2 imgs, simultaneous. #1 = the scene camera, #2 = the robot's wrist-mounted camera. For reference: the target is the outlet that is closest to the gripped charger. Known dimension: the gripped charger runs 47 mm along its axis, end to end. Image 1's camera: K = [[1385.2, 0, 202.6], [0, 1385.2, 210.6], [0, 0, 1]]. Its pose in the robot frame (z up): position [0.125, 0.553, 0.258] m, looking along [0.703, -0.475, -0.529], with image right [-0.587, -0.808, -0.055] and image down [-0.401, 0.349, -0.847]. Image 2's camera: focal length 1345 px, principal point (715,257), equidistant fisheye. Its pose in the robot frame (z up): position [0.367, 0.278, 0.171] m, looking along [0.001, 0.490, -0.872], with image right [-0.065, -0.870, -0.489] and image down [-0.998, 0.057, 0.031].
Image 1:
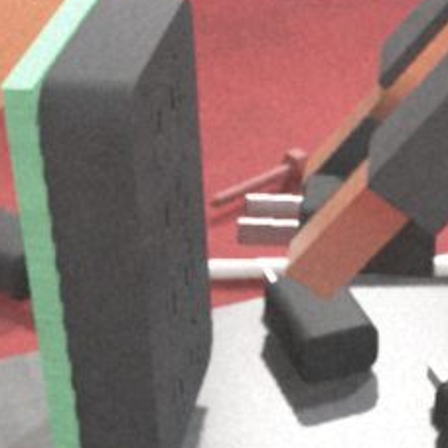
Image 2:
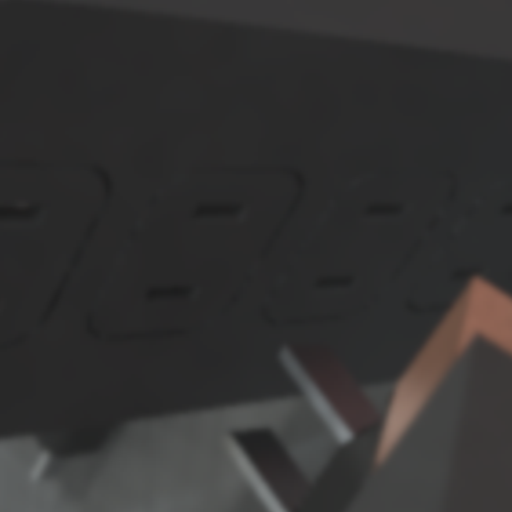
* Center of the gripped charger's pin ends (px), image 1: (241,219)
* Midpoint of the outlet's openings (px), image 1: (173,205)
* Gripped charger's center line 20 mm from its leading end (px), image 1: (323,223)
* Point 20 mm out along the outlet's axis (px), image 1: (252,211)
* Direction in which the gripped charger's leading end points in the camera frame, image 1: [-0.98, -0.04, 0.17]
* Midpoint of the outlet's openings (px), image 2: (195,255)
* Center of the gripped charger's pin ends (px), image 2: (272,390)
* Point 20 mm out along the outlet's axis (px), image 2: (284,394)
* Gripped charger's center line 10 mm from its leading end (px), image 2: (323,460)
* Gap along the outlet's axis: 17.6 mm
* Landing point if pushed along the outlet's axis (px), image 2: (195,269)
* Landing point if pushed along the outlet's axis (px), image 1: (172,214)
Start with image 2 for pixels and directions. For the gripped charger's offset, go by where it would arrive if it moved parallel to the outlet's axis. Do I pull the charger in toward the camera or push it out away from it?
Pull it in toward the camera, 2.5 mm.
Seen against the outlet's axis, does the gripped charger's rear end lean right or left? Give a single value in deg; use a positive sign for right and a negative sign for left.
2
